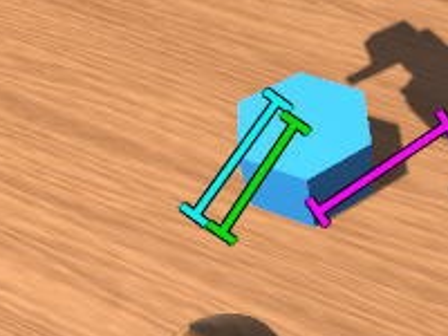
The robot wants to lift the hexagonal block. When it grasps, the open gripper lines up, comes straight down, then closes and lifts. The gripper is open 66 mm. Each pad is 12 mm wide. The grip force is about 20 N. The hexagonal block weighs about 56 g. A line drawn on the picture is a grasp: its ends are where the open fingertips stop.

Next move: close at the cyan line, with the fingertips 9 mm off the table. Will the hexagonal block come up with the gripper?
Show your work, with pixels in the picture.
Open fingertips: [194, 215] and [277, 100]
Way in: clear.
The fingers overlap it by 21 mm from their tips.
They meet a corner or a slope.
That's too steep for friction to hold.
Answer: No
